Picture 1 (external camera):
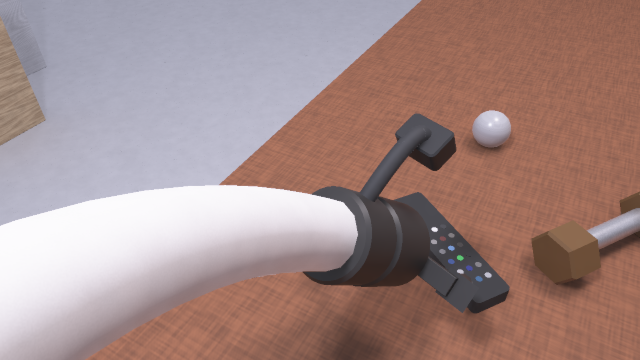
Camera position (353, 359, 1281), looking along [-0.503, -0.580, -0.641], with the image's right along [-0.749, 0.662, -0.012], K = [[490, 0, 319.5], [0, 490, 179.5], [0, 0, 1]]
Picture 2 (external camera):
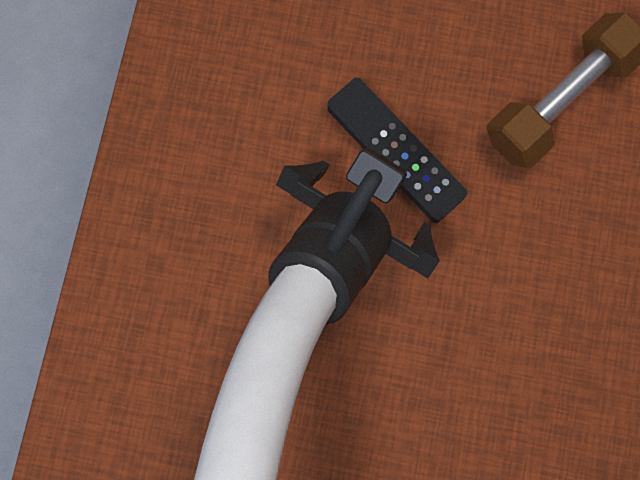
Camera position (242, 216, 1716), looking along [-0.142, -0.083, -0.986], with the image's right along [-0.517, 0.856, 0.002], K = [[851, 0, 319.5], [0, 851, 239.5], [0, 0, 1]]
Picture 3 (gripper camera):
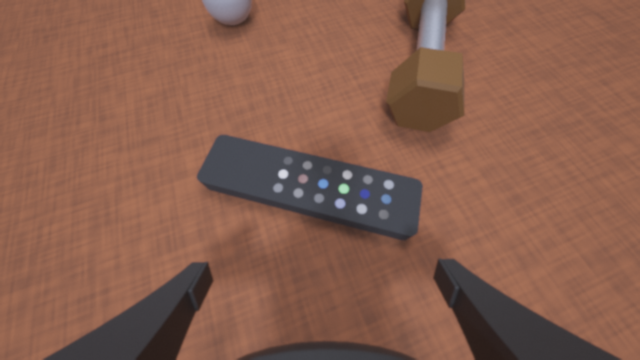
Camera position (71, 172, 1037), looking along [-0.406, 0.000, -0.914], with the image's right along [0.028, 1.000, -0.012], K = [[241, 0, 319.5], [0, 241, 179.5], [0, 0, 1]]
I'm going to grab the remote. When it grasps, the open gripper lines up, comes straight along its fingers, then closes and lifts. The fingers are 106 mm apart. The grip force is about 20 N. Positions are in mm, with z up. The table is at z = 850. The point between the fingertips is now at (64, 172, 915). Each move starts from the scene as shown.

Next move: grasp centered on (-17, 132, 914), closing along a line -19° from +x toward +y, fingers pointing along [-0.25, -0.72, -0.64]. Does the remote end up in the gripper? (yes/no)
no

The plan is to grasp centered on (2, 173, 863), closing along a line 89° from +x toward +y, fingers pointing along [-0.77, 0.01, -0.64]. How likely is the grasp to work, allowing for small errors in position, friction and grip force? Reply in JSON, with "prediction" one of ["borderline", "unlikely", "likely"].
{"prediction": "unlikely"}

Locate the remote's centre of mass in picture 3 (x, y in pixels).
(308, 184)

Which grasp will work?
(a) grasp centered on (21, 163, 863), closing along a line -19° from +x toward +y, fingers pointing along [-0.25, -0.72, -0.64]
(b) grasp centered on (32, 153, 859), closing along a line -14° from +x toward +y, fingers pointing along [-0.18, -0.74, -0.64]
(a)

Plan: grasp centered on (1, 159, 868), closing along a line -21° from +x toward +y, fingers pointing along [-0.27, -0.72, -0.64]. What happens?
It's held firmly, and lifts cleanly.

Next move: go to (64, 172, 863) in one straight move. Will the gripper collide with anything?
No.
